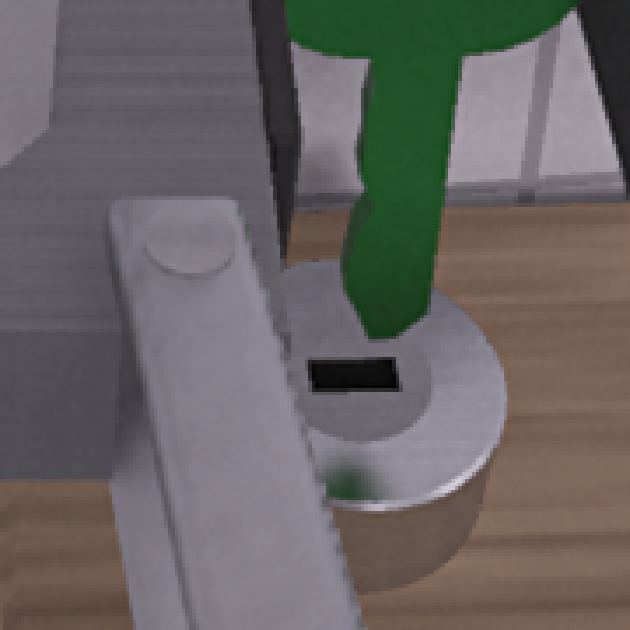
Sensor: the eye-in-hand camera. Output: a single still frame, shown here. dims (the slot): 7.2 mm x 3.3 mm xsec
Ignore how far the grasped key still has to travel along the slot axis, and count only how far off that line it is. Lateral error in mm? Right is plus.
1.2 mm

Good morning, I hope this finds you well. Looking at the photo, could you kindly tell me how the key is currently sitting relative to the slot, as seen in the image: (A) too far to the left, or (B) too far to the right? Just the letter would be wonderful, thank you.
B

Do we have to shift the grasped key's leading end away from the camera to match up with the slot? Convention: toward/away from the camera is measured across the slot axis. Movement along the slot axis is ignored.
Yes

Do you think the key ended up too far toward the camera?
Yes

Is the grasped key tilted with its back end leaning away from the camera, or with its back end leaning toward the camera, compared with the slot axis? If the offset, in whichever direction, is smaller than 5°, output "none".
none
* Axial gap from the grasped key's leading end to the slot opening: 9.6 mm
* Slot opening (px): (353, 375)
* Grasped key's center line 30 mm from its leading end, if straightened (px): (433, 46)
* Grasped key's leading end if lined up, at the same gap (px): (367, 300)

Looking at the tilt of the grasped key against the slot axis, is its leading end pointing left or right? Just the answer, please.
Right

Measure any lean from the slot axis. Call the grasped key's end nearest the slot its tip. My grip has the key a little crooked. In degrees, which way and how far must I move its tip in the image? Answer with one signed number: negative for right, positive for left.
3°
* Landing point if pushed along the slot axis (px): (364, 401)
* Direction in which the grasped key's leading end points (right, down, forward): [0.04, 0.74, 0.67]
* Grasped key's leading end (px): (378, 326)
